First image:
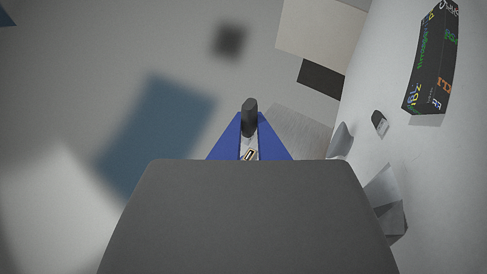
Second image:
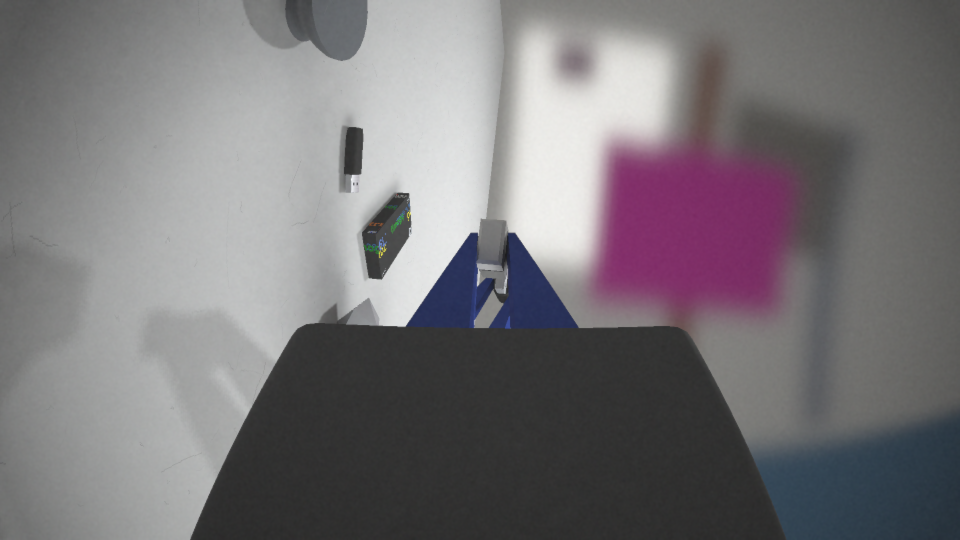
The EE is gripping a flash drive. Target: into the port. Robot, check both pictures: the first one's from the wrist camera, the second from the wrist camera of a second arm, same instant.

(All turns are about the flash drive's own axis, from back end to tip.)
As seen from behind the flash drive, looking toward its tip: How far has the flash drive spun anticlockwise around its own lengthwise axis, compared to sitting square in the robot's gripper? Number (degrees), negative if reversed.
-29

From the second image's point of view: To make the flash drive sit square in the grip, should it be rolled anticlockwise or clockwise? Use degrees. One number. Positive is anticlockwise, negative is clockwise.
-29

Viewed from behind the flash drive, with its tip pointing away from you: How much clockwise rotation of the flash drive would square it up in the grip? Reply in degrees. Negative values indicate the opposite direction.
-29
